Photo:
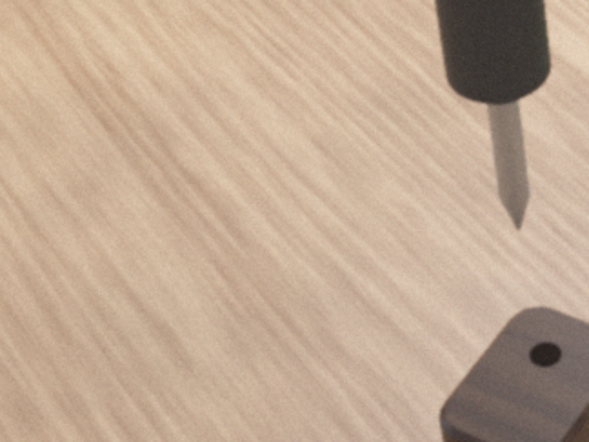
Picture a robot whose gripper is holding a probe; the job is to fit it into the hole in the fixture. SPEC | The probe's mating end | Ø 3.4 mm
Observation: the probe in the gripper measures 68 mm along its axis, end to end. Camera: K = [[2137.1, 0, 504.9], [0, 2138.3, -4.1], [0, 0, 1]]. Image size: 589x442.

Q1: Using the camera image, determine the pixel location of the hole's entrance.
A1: (545, 354)

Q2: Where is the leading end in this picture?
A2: (518, 228)

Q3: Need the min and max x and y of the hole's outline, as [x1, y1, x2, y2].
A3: [529, 342, 561, 367]

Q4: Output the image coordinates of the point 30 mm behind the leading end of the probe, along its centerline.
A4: (492, 19)

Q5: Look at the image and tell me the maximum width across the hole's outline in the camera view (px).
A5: 33 px

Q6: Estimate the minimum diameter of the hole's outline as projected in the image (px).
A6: 25 px

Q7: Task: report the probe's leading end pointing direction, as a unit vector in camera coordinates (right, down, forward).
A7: [0.09, 0.77, 0.63]

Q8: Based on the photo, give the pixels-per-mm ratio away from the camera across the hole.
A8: 6.6

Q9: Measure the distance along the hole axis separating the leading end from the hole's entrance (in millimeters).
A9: 19 mm

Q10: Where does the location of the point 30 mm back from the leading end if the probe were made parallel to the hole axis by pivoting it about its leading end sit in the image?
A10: (494, 19)

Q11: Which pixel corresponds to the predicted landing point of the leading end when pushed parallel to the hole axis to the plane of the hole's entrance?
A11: (532, 345)

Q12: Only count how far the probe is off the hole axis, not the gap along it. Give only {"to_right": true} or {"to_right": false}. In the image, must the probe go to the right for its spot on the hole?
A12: {"to_right": true}

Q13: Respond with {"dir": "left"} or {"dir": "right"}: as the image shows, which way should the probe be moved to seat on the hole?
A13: {"dir": "right"}

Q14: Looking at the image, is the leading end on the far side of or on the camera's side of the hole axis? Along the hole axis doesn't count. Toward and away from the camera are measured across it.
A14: Far side

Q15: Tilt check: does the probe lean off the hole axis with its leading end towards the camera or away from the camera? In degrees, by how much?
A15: 0 degrees
